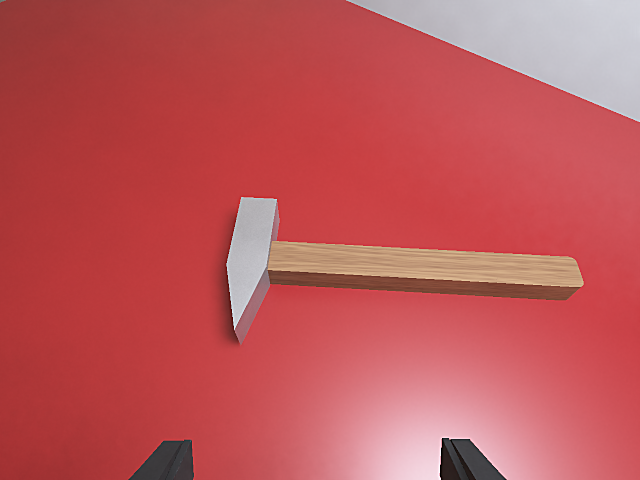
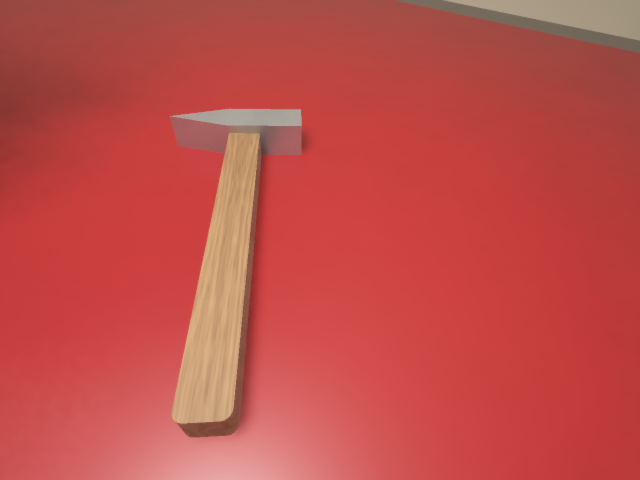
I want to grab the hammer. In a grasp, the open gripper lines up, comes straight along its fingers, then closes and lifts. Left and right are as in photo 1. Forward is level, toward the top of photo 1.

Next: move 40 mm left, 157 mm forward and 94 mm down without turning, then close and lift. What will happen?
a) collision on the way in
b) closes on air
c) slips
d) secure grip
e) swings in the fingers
d

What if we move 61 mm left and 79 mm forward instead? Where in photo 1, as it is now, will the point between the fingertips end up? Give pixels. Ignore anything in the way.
[158, 222]

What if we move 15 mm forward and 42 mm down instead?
[317, 428]
